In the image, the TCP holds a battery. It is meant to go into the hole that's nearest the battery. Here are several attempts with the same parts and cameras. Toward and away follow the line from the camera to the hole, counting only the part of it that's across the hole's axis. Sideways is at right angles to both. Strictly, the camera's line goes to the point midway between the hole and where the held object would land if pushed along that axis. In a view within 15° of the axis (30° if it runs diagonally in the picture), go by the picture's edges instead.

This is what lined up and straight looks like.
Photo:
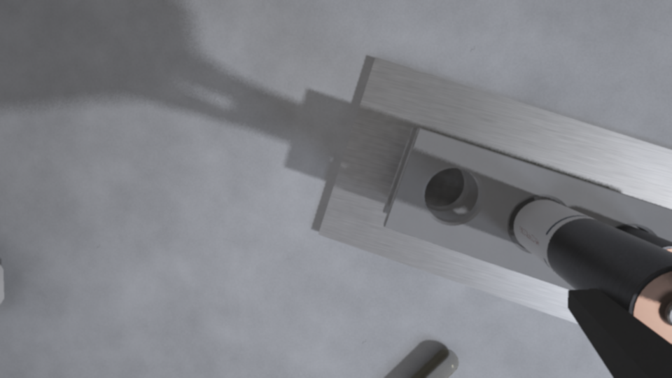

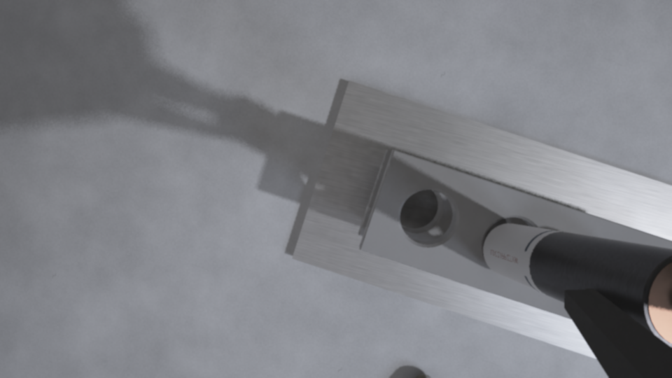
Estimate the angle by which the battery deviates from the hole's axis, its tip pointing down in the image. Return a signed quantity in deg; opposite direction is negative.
9
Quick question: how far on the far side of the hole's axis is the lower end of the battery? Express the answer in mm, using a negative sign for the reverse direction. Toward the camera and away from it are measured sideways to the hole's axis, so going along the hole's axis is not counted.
-2
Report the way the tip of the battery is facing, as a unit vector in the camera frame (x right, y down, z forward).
[-0.09, 0.00, 1.00]
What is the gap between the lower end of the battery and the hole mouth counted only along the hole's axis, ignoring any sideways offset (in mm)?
2
